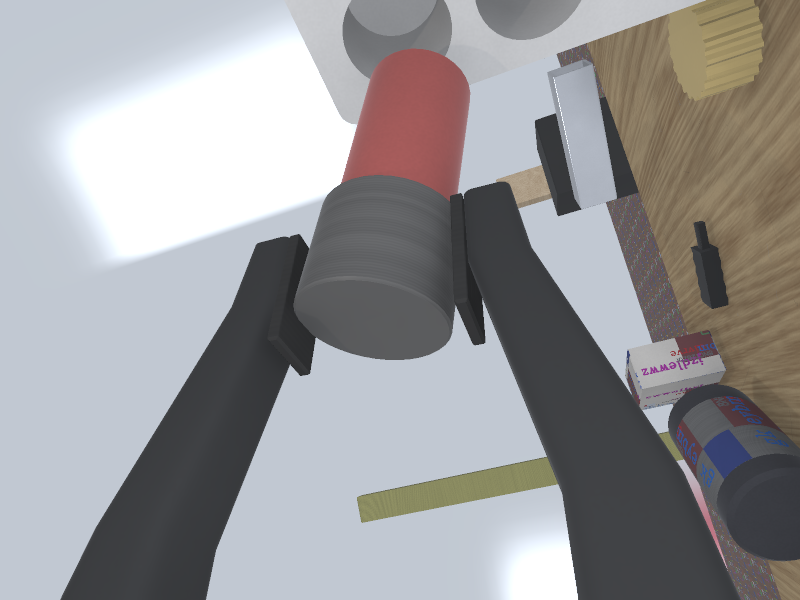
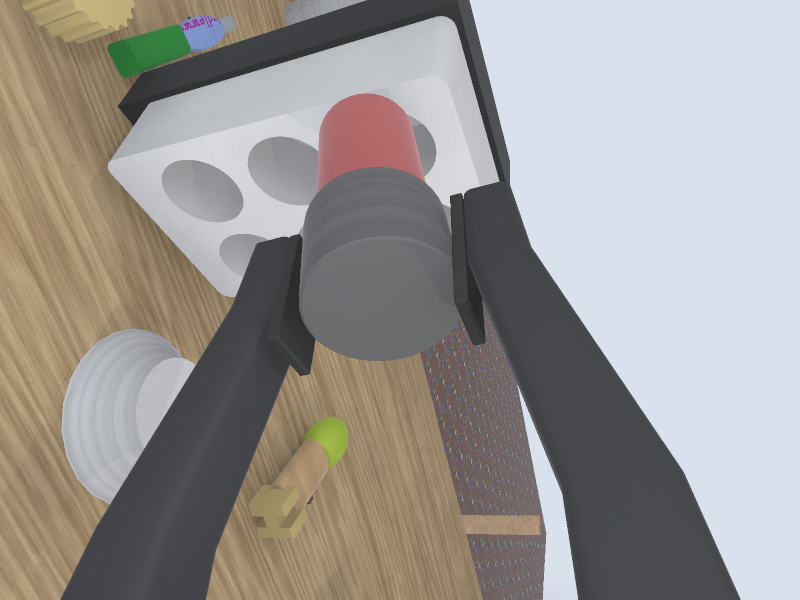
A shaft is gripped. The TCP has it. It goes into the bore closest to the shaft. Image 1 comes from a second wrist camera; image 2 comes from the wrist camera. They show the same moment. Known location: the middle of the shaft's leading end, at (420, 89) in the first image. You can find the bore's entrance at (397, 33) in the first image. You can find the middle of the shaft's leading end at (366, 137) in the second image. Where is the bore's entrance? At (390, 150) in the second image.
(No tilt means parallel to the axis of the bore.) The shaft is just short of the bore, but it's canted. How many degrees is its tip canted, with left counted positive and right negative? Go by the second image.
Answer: +9°

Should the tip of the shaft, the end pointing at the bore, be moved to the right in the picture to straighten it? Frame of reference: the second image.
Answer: Yes

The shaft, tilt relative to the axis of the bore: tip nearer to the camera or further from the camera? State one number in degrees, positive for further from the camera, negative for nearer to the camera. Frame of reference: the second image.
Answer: 13

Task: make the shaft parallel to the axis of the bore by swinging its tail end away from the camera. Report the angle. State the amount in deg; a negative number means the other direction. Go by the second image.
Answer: 13

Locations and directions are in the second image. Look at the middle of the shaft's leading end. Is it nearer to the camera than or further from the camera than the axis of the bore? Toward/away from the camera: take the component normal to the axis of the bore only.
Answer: Nearer

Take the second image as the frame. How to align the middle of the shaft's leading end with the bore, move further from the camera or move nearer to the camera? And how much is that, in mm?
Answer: Further, 9 mm

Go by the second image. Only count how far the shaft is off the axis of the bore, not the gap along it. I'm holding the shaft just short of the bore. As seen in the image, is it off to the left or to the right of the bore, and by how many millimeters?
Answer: To the left, 8 mm

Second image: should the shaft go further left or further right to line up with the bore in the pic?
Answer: further right
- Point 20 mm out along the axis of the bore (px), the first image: (402, 70)
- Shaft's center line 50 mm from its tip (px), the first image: (388, 242)
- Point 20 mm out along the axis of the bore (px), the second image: (381, 195)
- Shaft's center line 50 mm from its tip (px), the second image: (377, 242)
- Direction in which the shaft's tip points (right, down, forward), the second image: [-0.09, -0.66, 0.74]
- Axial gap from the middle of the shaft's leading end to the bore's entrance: 9 mm
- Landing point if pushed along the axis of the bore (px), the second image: (371, 118)
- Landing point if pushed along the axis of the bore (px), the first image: (417, 74)
